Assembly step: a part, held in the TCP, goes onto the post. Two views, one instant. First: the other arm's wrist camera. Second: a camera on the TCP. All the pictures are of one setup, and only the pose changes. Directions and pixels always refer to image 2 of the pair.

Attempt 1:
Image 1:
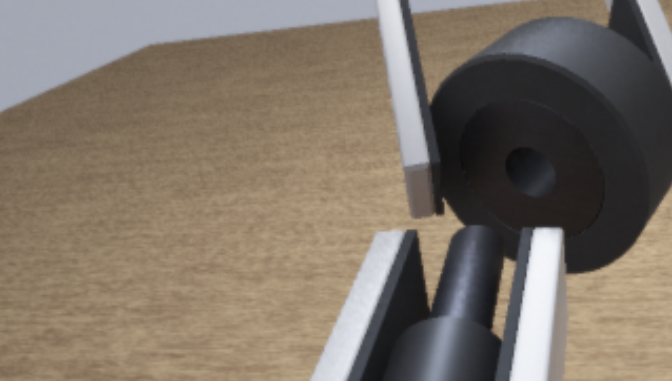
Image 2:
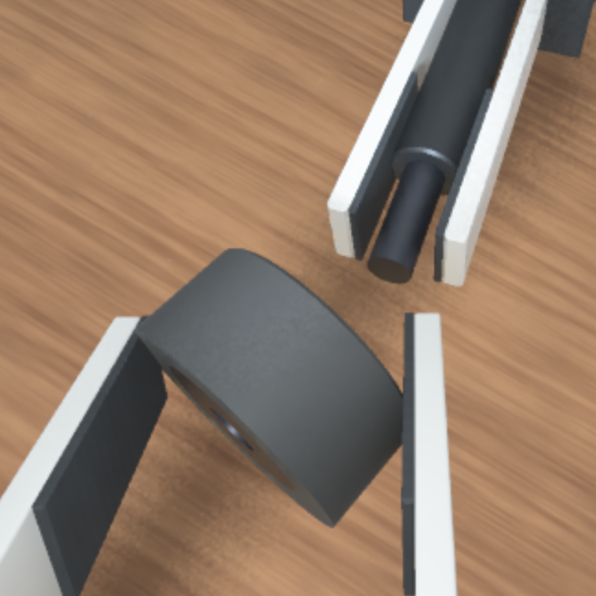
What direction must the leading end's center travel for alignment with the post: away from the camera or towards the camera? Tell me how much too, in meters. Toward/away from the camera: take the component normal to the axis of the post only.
away, 0.0008 m
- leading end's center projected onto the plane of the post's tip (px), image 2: [353, 254]
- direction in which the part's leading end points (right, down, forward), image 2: [0.63, -0.63, 0.46]
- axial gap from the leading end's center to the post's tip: 0.0184 m

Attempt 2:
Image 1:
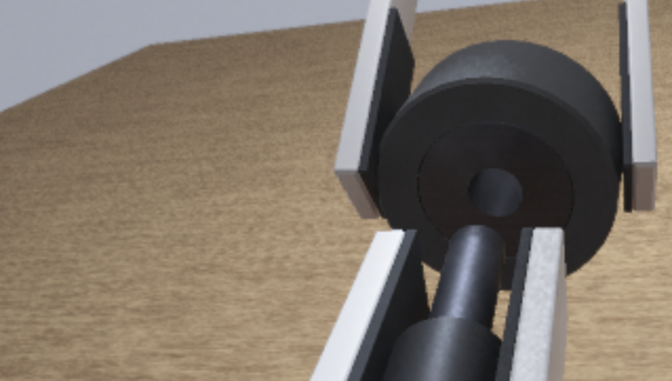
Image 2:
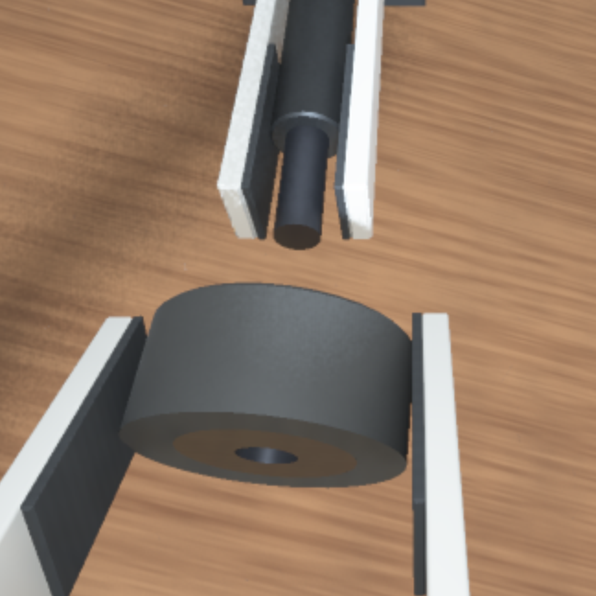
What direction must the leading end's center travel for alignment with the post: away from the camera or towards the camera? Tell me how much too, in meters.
towards, 0.0023 m
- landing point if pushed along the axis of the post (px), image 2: [297, 244]
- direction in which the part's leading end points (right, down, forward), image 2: [0.06, -0.83, 0.55]
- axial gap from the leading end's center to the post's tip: 0.0196 m

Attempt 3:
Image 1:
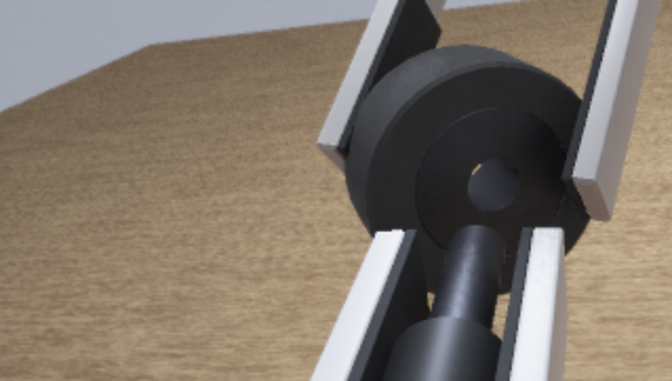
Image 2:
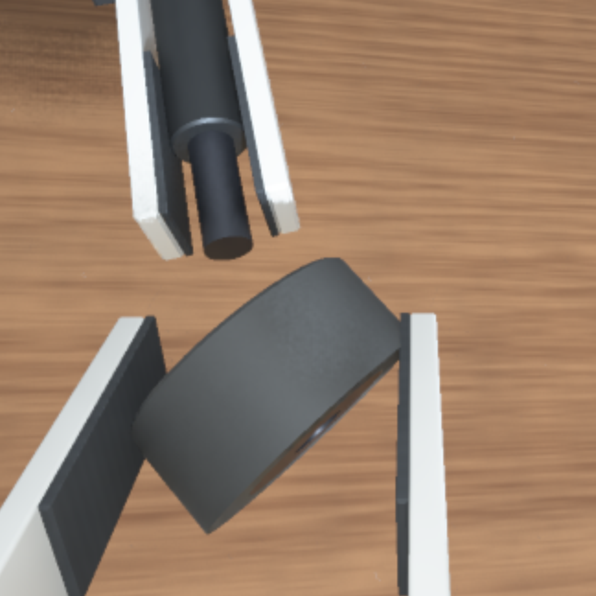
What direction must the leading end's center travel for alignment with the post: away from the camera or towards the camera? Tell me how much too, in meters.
towards, 0.0002 m
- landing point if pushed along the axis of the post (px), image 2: [227, 249]
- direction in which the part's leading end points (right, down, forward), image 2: [-0.69, -0.70, 0.18]
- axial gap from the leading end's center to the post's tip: 0.0189 m
